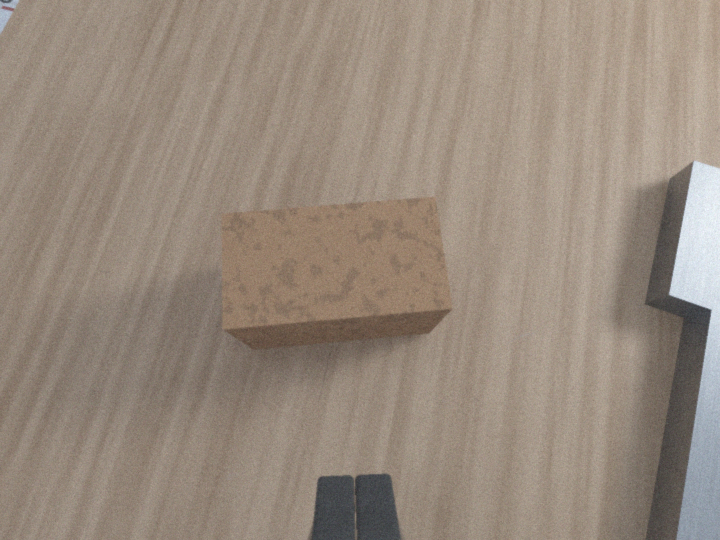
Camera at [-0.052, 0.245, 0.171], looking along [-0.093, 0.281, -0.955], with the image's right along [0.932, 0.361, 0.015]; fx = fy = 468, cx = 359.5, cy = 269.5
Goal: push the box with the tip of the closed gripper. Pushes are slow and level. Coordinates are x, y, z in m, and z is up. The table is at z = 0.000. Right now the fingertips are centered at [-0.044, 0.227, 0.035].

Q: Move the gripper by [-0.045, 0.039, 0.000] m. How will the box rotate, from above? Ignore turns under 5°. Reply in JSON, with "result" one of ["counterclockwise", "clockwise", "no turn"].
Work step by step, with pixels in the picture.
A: The push goes from [354, 495] to [261, 300].
In the picture, it goes mostly up.
The center of mass is at [336, 279]. Projected to the push's height, it's at [334, 267].
The push's line passes left of the center of mass.
Pushing up, left of the center of mass, turns it clockwise.
Answer: {"result": "clockwise"}

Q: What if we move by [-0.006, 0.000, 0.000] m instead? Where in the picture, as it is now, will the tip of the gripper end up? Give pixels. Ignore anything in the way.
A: [334, 486]

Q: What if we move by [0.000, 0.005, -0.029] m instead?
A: [360, 464]
